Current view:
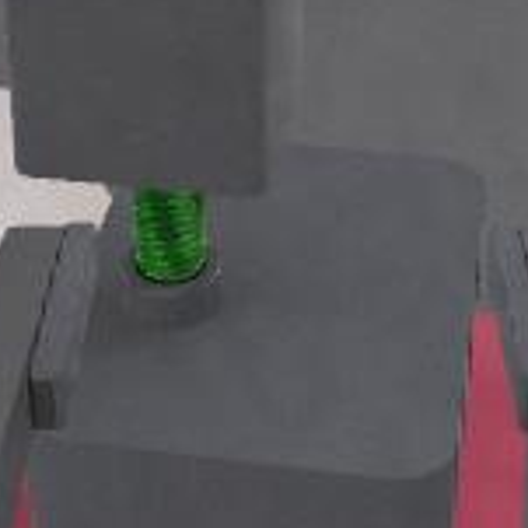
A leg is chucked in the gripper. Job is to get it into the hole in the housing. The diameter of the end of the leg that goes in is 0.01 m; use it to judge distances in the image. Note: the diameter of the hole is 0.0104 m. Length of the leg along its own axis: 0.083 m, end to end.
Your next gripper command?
It's lined up and straight, so slide it straight in.
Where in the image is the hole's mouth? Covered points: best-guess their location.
x=170, y=263
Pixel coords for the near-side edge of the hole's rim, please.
x=171, y=284
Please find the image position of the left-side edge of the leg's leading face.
x=137, y=264
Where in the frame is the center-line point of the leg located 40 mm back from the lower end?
x=161, y=13
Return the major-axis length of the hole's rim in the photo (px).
72 px
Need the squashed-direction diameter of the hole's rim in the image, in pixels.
42 px
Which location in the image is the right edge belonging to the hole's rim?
x=206, y=261
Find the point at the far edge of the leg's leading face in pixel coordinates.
x=170, y=243
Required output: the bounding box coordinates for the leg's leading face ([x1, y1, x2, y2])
[137, 243, 204, 282]
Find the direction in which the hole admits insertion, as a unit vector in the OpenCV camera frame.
[-0.01, 0.84, 0.54]
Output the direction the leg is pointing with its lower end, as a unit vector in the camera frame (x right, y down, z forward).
[0.00, 0.85, 0.53]
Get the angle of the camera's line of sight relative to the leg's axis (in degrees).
55°
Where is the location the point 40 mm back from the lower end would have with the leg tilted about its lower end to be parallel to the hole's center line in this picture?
x=161, y=13
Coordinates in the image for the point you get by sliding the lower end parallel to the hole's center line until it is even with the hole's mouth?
x=171, y=263
